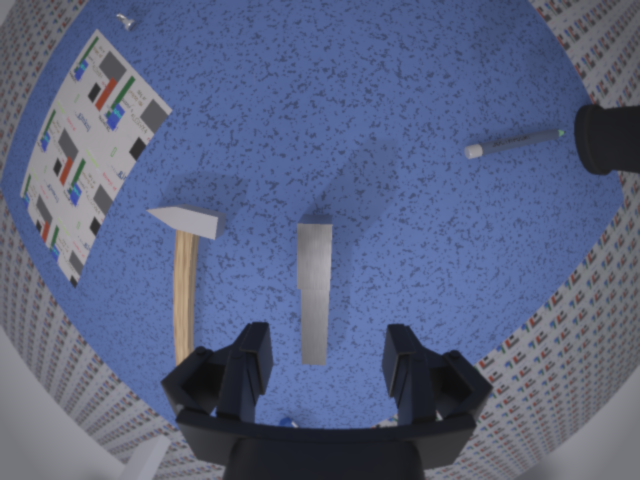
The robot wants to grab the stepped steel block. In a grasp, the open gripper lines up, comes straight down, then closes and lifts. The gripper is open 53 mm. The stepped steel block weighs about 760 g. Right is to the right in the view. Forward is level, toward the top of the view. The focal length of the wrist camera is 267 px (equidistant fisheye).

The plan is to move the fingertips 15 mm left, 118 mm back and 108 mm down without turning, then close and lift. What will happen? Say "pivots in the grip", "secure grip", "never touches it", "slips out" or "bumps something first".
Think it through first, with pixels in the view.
Open fingertips: [287, 372] and [338, 373]
Their height above the table: 20 mm
Way in: clear.
Between the pads: nothing. They close 4 mm short of it.
Answer: never touches it

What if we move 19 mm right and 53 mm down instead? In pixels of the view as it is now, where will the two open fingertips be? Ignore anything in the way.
[317, 296] and [398, 296]

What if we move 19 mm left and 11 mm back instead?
[237, 357] and [342, 363]

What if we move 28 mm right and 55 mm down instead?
[330, 295] and [409, 294]

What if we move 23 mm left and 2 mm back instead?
[227, 343] and [336, 349]

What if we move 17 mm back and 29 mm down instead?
[283, 339] and [372, 340]

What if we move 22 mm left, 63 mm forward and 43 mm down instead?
[244, 201] and [338, 200]

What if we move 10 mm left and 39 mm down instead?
[268, 305] and [356, 307]

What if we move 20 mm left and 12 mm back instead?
[236, 360] and [340, 366]
